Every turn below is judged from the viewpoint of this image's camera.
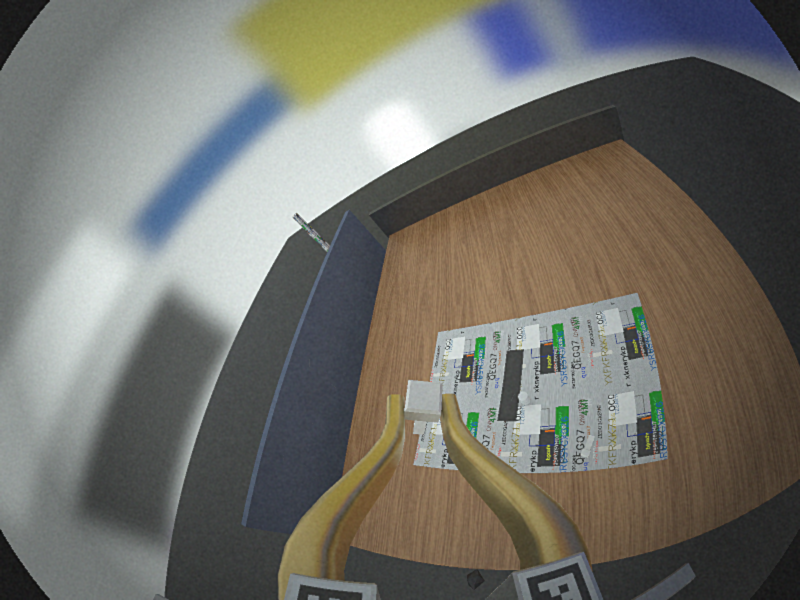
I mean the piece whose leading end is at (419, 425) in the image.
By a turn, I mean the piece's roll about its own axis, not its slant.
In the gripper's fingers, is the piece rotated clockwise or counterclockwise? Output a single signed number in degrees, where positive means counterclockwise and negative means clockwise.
-7
